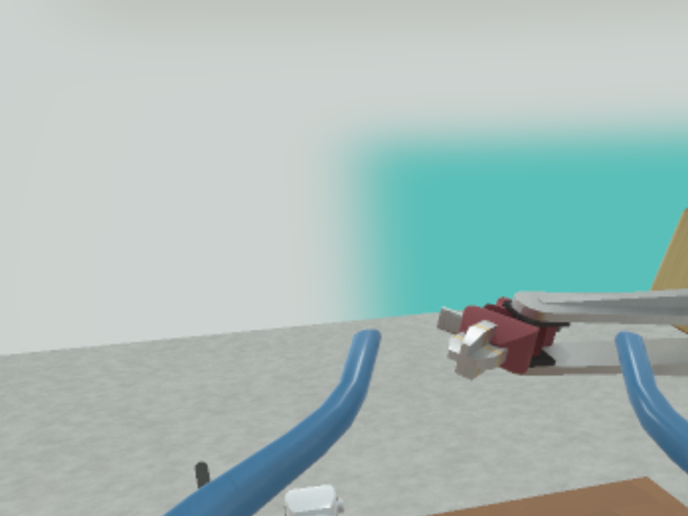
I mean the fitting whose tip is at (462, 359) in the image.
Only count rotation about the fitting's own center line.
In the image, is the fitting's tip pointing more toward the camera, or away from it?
toward
